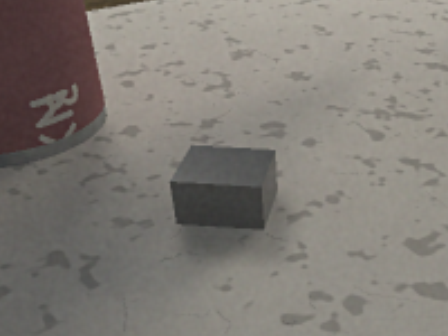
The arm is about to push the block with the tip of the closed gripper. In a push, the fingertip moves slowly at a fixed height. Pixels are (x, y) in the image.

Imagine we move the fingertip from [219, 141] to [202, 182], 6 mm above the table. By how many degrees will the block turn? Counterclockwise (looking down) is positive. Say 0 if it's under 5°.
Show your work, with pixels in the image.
In the image, it goes mostly down.
The center of mass is at [227, 186].
The push's line passes left of the center of mass.
Pushing down, left of the center of mass, turns it counterclockwise.
Answer: 31
